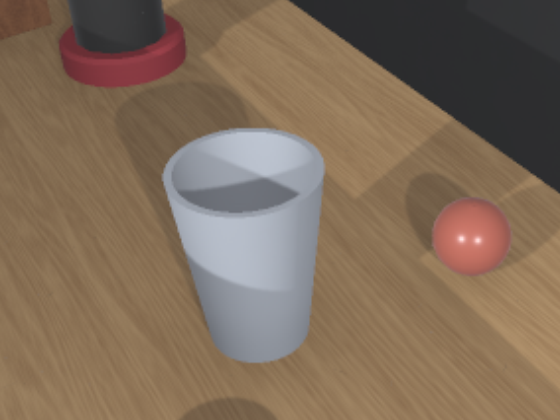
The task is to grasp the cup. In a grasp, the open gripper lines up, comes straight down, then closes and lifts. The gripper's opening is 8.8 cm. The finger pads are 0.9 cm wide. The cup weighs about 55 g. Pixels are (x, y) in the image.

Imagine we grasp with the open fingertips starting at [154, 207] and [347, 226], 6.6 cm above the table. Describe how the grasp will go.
It's held firmly, and lifts cleanly.
